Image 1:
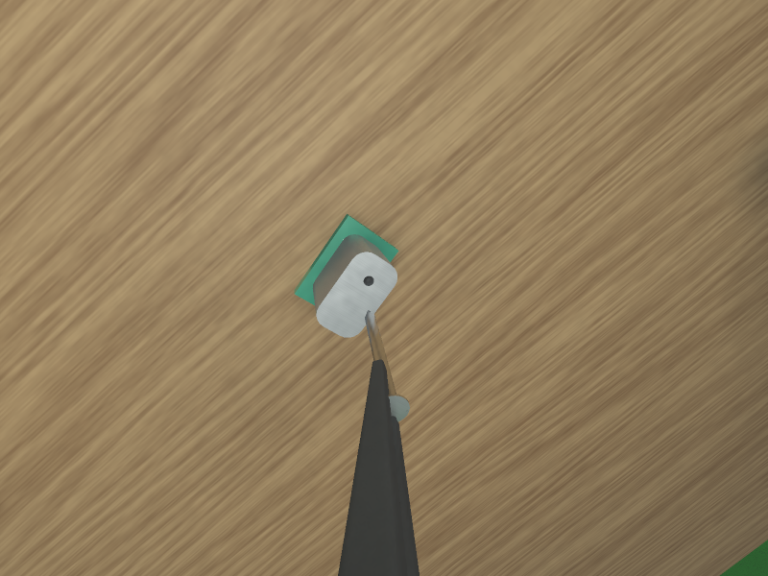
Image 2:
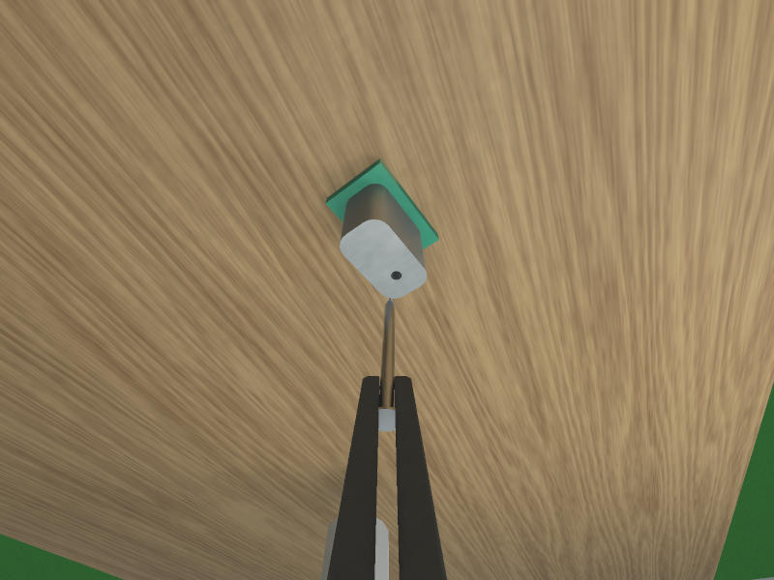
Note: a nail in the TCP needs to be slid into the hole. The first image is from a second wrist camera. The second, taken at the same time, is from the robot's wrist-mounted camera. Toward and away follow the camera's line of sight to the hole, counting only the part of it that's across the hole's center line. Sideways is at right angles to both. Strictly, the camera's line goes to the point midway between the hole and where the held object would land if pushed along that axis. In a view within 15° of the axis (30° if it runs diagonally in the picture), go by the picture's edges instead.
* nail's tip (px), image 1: [368, 310]
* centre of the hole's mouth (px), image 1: [368, 280]
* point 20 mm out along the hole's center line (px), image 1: [375, 292]
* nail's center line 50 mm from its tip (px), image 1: [381, 366]
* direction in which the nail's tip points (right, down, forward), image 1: [-0.15, -0.41, 0.90]
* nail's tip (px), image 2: [390, 297]
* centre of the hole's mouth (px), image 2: [396, 275]
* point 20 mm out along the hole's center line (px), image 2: [397, 297]
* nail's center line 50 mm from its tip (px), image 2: [387, 367]
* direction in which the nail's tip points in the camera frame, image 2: [0.03, -0.55, 0.83]
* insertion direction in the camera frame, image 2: [-0.01, -0.62, 0.79]
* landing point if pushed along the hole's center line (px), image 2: [389, 265]
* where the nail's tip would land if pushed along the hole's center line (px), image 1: [359, 291]

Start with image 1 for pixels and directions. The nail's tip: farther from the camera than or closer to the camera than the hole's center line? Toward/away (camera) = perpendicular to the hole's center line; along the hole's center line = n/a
farther

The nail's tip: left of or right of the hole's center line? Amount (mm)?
left, 7.6 mm

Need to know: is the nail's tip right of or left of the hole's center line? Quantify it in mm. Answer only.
left, 7.6 mm

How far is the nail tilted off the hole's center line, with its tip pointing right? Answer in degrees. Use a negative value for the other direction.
5

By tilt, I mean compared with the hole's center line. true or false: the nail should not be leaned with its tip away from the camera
false

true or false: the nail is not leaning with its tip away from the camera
true

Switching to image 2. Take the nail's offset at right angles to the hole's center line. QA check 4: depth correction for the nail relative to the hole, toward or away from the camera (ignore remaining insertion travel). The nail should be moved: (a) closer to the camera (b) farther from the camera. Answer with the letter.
b
